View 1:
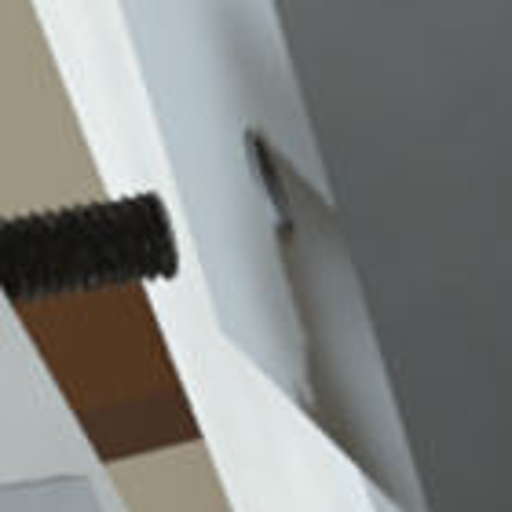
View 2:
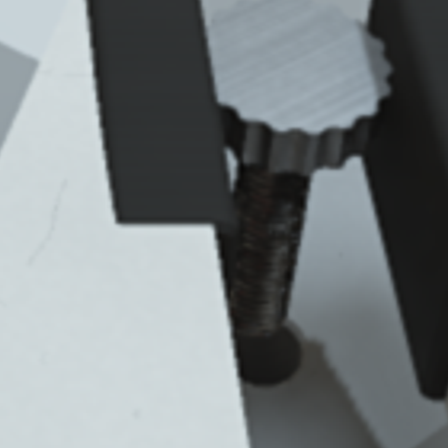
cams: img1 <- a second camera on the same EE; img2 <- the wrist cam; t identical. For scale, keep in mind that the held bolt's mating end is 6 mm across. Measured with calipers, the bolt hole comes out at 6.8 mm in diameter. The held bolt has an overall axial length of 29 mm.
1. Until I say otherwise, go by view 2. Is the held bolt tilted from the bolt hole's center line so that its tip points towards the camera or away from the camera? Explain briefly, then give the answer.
If it were straight, the held bolt would be seen about 35° from end-on
It's seen about 38° from end-on
Its rear end leans 38 - 35 = 3° away from the camera, so its tip points towards the camera
=> towards
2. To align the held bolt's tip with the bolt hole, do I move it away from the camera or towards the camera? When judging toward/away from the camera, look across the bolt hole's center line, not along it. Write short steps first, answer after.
View 2: tip at (251, 308), bolt hole at (262, 348)
View 1: tip at (165, 233), bolt hole at (268, 186)
Let g be the gap along the axis, d the offset away from view 2's camera, and s the offset to the right in view 2
s ≈ -0.9 mm
In view 2 it looks 3.1 mm out along the axis: 0.55 g + 0.83 d = 3.1
In view 1 it looks 6.7 mm out along the axis: 0.98 g + 0.11 d - 0.17 s = 6.7
Solving: g = 6.8 mm, d = -0.7 mm
=> away
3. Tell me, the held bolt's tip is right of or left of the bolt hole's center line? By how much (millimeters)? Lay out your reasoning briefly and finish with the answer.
Tip at (251, 308), bolt hole at (262, 348)
Gap along the axis ≈ 6.8 mm
Pushed straight in, it lands at (251, 354)
Its miss has a component of 10.8 px left
Scale that way ≈ 11.82 px/mm
Offset = 10.8 / 11.82 = 0.9 mm
=> left, 0.9 mm
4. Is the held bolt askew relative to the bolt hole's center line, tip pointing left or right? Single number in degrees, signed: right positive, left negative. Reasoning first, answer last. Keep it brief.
Tip at (251, 308)
20 mm back along its center line: (278, 142)
If it were straight, that would be at (253, 151)
The difference has a component of 25.4 px right
At about 13.38 px/mm, that's 25.4 / 13.38 = 1.9 mm
Its rear end leans asin(1.9 / 20) = 5° that way, so its tip points left
=> -5
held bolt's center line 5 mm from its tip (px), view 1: (84, 247)
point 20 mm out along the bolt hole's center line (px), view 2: (264, 201)
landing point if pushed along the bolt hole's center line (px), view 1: (273, 203)
